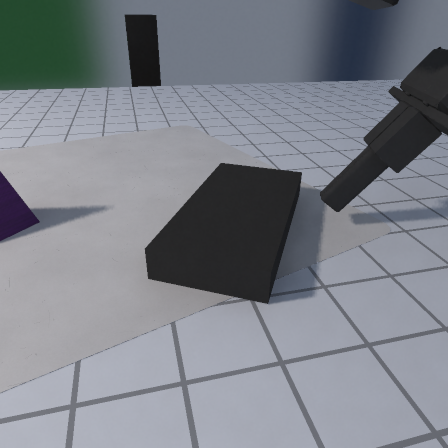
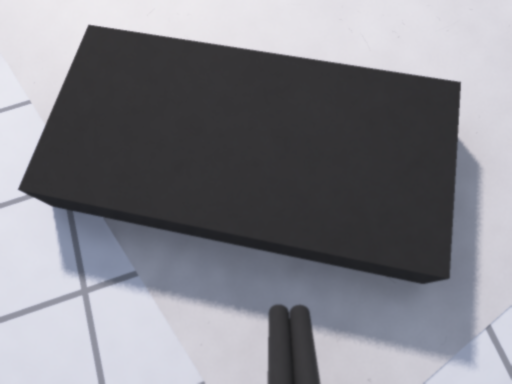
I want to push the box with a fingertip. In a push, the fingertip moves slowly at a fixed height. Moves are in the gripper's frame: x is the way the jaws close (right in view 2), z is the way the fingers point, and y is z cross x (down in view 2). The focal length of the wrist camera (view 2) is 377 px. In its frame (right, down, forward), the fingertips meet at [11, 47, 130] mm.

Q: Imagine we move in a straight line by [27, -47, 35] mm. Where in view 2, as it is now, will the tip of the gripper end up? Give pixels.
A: [356, 168]

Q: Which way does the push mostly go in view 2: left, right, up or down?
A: up

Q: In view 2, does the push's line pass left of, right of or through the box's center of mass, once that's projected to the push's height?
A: Right of it

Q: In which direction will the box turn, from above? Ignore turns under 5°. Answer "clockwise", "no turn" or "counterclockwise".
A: counterclockwise
